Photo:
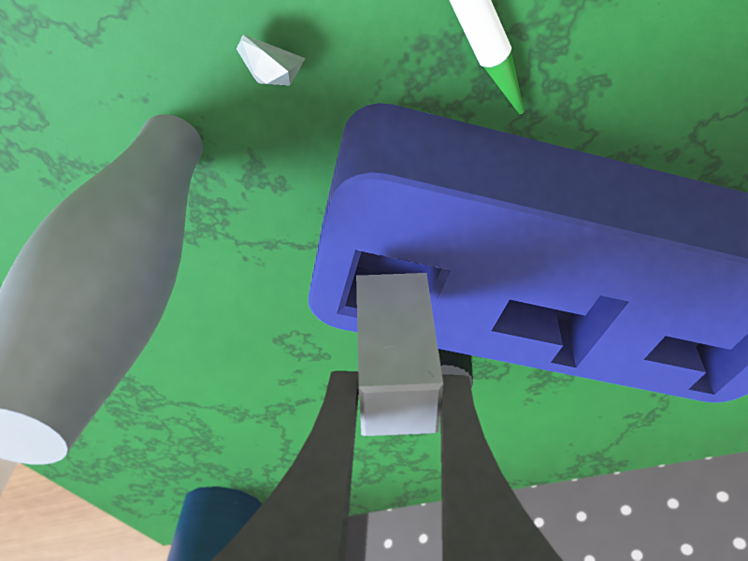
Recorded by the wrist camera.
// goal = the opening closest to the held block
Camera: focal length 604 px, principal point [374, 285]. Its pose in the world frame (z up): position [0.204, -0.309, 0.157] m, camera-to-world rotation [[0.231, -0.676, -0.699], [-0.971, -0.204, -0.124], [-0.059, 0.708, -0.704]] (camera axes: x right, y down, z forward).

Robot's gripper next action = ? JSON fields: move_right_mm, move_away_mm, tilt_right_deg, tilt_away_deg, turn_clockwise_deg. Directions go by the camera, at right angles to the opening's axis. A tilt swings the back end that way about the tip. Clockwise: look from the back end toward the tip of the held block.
{"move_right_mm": 0.0, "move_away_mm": 6.3, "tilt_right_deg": -5, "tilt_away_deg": 3, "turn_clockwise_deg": 15}
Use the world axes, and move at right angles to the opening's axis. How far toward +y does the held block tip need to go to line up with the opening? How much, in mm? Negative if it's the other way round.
-1.3
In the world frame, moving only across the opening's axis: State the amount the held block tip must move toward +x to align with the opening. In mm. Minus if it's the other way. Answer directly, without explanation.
-6.1
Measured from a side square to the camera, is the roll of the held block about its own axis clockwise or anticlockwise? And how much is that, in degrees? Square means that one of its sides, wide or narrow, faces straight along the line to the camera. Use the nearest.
3 degrees clockwise
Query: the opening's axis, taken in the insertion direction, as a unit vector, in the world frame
[0.00, 0.00, -1.00]
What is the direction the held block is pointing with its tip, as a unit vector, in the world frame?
[-0.07, 0.08, -0.99]
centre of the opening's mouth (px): [391, 292]
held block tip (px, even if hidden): [391, 297]
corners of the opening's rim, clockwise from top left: [361, 256], [442, 273], [418, 325], [344, 310]
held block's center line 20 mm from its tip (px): [395, 352]
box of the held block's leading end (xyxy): [360, 273, 422, 319]
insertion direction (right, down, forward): [0.06, -0.71, 0.70]
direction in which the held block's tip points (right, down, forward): [-0.04, -0.67, 0.74]
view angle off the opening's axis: 46 degrees
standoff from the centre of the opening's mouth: 7.7 mm
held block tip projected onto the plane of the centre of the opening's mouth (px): [392, 277]
